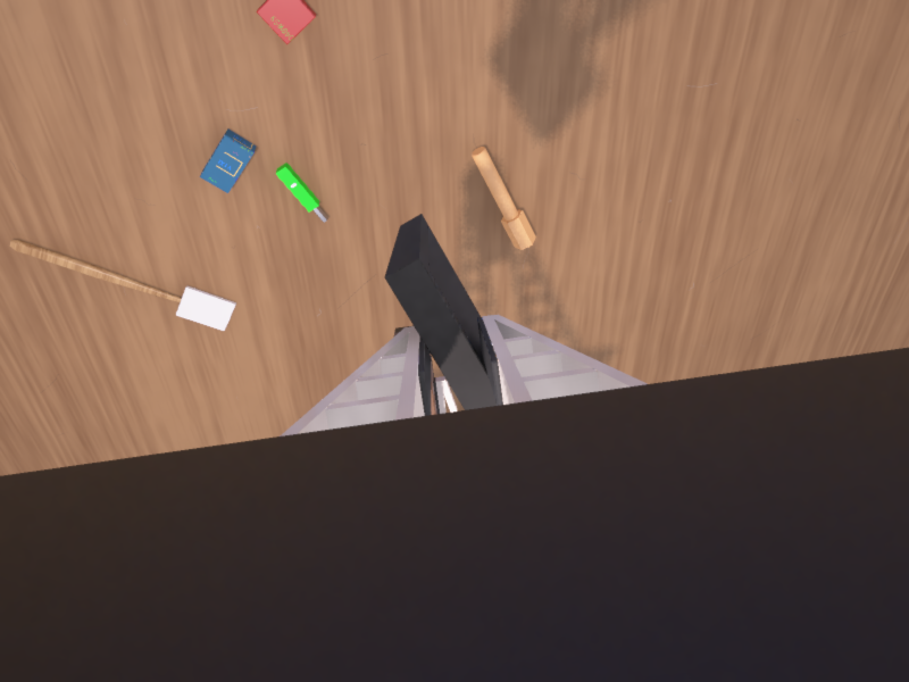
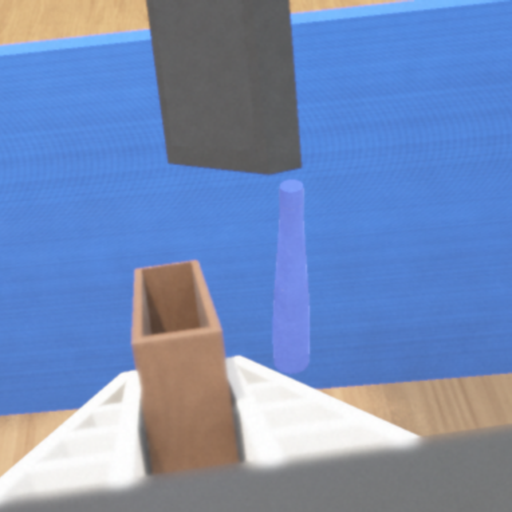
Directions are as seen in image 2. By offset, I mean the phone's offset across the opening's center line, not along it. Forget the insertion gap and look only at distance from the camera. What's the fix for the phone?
Move it toward the camera.
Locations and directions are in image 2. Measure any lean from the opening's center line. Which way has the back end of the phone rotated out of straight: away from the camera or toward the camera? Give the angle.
Toward the camera, 2.1°
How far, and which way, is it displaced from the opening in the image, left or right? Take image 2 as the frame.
15.6 mm right
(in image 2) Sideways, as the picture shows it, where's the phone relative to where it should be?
Too far right
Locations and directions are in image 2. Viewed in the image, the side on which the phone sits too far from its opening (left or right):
Right
